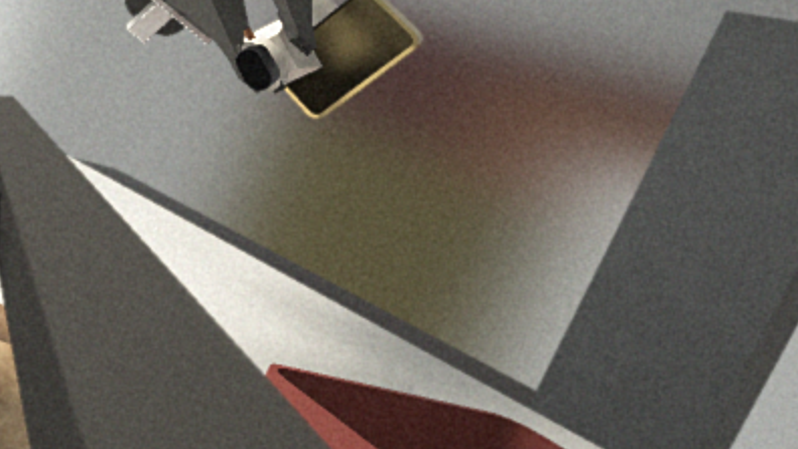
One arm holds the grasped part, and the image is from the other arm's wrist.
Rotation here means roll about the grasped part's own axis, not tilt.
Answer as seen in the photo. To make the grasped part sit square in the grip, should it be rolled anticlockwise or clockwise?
Anticlockwise
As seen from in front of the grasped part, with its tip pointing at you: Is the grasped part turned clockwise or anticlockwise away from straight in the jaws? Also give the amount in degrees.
13 degrees clockwise
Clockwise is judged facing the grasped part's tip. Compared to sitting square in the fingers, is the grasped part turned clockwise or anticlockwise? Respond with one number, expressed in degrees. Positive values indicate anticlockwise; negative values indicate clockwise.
-13
